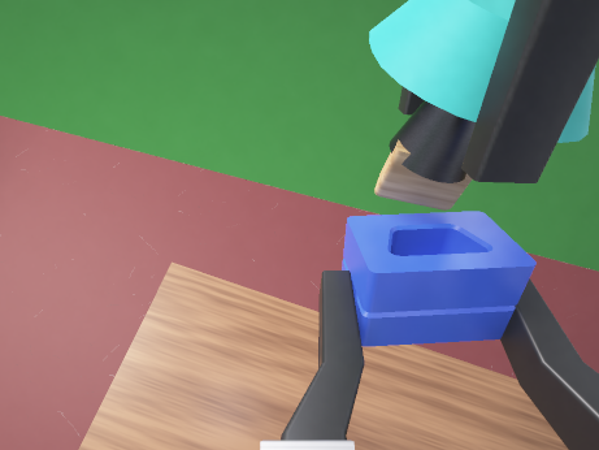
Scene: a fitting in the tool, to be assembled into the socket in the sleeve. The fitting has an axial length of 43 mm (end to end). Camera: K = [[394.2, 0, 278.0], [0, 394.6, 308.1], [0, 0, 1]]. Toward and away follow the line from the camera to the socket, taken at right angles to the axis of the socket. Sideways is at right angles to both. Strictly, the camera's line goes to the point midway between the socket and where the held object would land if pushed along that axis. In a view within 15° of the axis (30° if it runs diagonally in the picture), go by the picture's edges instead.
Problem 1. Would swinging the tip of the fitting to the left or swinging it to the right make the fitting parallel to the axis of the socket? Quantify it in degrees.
right, 17.9°

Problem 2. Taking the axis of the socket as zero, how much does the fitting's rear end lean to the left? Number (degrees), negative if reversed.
-17.9

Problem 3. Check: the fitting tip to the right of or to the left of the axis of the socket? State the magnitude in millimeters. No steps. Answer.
left, 9 mm

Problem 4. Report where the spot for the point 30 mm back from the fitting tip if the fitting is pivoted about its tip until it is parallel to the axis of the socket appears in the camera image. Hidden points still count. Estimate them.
x=435, y=61

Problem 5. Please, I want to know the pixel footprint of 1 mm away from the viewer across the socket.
1.9

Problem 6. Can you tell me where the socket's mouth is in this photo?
x=433, y=238

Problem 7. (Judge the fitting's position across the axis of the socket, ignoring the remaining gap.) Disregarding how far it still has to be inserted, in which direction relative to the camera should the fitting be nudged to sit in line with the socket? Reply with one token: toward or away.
toward

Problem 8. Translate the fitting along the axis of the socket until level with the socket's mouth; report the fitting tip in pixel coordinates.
x=405, y=207

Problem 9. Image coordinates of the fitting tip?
x=408, y=190

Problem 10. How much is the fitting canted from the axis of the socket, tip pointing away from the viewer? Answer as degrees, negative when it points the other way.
+8.6

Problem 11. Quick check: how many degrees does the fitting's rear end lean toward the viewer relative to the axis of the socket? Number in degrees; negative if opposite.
+8.6

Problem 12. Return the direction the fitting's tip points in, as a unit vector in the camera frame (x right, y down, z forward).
[-0.22, 0.58, 0.79]
